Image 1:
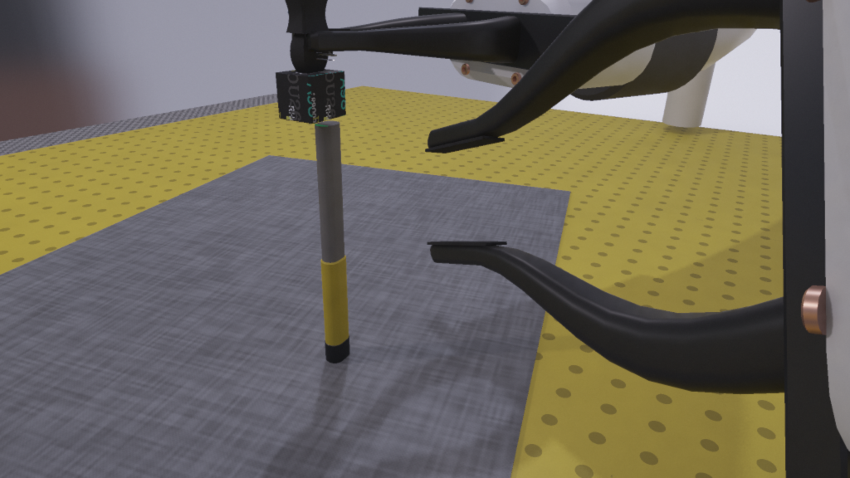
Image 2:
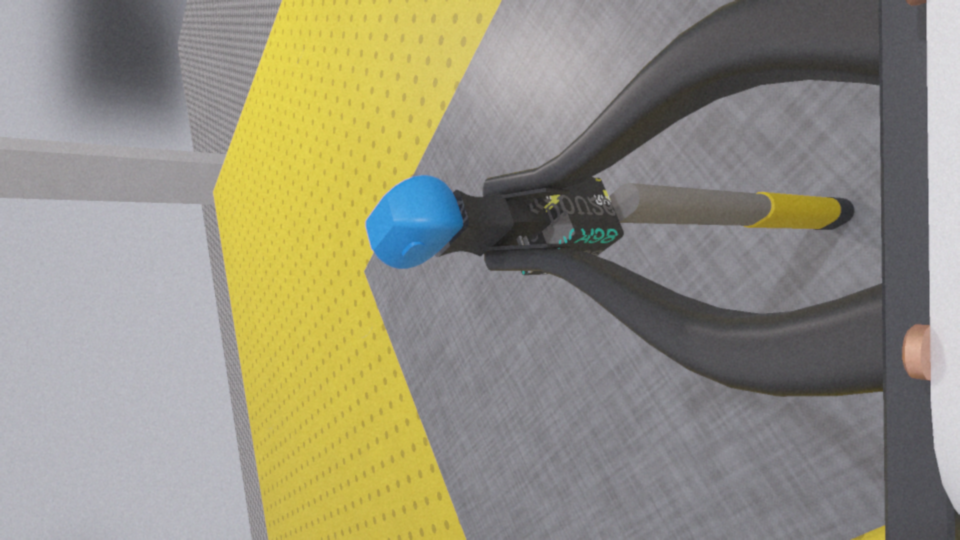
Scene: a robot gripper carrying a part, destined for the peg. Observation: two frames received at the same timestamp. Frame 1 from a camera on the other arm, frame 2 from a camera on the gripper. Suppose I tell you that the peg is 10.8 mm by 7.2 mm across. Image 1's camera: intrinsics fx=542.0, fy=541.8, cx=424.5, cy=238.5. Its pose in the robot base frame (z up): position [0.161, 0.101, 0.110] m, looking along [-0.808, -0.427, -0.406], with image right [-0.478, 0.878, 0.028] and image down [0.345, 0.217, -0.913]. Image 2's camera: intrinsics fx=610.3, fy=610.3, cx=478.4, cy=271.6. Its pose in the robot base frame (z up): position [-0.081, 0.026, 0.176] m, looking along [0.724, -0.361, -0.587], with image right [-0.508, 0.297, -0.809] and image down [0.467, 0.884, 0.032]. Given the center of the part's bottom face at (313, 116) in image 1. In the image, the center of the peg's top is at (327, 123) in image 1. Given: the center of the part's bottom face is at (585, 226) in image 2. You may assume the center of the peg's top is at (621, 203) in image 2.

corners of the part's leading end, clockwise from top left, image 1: (277, 118), (313, 110), (347, 115), (312, 124)
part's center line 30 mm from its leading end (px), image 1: (308, 28)
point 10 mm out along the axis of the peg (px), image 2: (591, 201)
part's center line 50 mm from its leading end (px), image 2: (400, 223)
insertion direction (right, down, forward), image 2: [0.81, -0.03, 0.59]
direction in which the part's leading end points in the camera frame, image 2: [0.81, -0.03, 0.59]
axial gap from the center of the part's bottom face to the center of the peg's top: 4 mm
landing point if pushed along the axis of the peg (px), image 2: (597, 227)
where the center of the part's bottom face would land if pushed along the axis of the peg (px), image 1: (313, 128)
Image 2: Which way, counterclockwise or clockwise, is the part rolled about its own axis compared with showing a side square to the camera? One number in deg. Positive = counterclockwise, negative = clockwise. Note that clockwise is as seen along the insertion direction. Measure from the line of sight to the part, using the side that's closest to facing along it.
+31.3
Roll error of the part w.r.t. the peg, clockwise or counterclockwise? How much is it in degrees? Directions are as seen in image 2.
clockwise, 0.7°
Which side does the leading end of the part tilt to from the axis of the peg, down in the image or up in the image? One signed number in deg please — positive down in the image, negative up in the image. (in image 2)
0.0
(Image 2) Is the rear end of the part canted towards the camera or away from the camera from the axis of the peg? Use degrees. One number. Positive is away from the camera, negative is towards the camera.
+0.1
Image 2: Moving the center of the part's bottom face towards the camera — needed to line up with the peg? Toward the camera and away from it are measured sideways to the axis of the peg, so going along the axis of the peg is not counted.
yes
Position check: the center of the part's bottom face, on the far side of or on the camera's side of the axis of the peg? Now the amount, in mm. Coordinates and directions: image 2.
far side, 7 mm
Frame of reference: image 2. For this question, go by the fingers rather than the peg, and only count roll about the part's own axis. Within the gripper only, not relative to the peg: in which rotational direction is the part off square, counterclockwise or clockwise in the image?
Counterclockwise
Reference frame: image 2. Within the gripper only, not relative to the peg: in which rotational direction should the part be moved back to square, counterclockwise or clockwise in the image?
Clockwise
